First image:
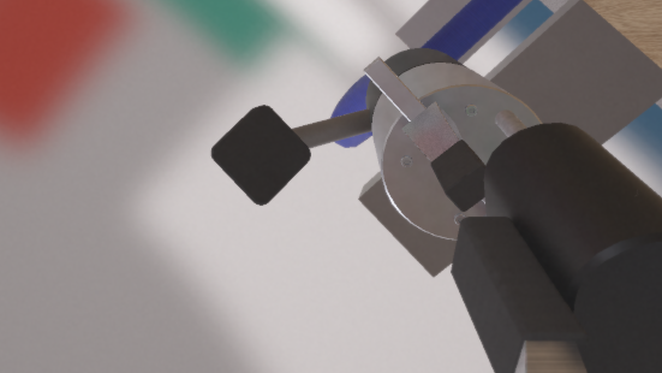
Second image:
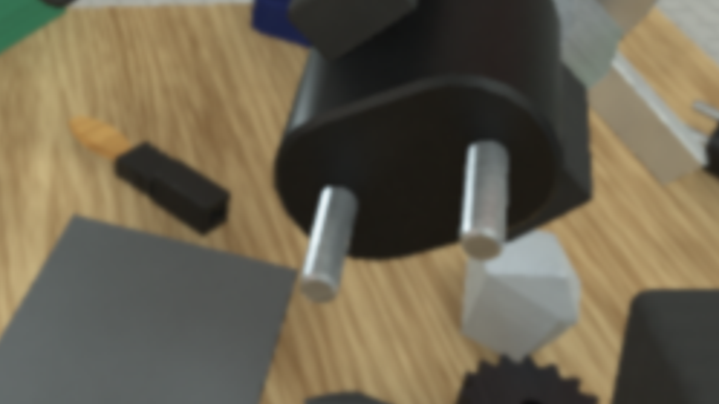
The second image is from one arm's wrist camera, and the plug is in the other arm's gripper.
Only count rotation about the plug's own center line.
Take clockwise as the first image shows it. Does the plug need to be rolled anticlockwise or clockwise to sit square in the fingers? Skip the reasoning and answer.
Clockwise
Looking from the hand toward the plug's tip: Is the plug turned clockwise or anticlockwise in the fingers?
Anticlockwise
